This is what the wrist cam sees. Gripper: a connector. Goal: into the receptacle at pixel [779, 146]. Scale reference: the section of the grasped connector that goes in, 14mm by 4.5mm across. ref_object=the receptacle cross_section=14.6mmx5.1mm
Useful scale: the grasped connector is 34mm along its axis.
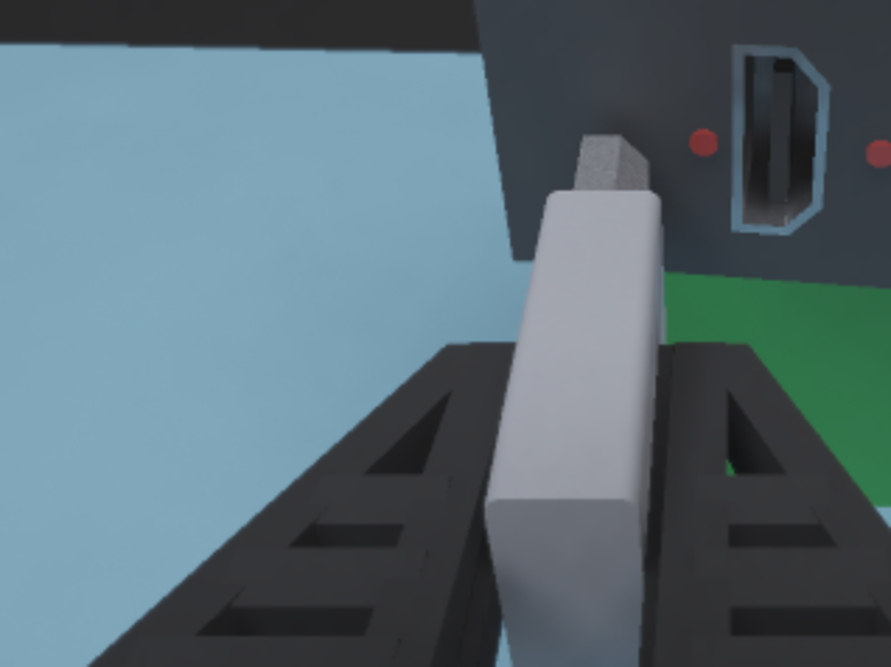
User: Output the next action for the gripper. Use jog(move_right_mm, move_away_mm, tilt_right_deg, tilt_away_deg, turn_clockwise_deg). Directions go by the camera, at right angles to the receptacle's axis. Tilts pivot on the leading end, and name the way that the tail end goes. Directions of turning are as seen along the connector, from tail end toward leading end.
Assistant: jog(10.3, -7.9, -6, 4, 0)
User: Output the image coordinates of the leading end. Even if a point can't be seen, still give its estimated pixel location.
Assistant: (620,214)
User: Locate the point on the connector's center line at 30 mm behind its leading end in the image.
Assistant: (581,543)
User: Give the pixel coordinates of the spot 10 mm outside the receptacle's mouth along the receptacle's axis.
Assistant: (767,234)
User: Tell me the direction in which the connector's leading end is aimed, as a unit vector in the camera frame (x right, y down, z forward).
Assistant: [0.00, -0.59, 0.81]
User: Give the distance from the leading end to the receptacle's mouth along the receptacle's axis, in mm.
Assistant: 1.7 mm
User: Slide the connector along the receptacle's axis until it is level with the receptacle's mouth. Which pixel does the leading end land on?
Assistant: (624,200)
